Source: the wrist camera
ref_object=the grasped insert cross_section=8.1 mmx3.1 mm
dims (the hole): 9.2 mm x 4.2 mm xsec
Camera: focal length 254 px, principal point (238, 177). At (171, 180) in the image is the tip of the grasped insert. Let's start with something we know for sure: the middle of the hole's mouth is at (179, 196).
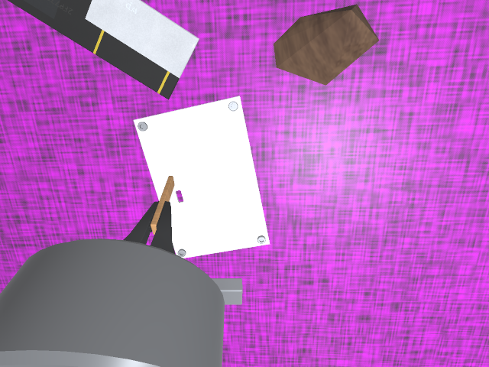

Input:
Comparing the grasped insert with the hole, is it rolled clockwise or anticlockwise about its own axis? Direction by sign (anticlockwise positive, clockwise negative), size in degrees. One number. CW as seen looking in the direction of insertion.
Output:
-13
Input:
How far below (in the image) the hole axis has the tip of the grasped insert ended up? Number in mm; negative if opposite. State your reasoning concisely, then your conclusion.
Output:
Tip at (171, 180), hole at (179, 196)
Gap along the axis ≈ 5.0 mm
Pushed straight in, it lands at (173, 178)
Its miss has a component of 18.3 px toward the top of the picture
Scale that way ≈ 1.32 px/mm
Offset = 18.3 / 1.32 = 13.9 mm
=> -13.9
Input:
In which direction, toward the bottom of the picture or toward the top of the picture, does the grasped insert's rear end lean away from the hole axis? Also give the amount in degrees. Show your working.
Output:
Tip at (171, 180)
30 mm back along its center line: (161, 210)
If it were straight, that would be at (156, 195)
The difference has a component of 16.7 px toward the bottom of the picture
At about 1.59 px/mm, that's 16.7 / 1.59 = 10.5 mm
Its rear end leans asin(10.5 / 30) = 20° that way, so its tip points toward the top of the picture
=> down, 20°
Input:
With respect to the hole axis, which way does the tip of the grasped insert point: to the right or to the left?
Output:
left
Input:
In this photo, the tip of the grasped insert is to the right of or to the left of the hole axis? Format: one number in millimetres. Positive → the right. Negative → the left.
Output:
-3.1
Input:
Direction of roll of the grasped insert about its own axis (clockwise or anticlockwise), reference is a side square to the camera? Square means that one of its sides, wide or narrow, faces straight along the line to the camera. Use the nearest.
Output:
anticlockwise
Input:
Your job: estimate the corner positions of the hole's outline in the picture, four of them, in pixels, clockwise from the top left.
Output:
(174, 191), (180, 190), (183, 201), (178, 202)
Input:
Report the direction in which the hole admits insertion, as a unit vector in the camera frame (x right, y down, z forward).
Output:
[0.05, -0.28, 0.96]
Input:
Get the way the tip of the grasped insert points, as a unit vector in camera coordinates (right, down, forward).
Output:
[0.00, -0.60, 0.80]
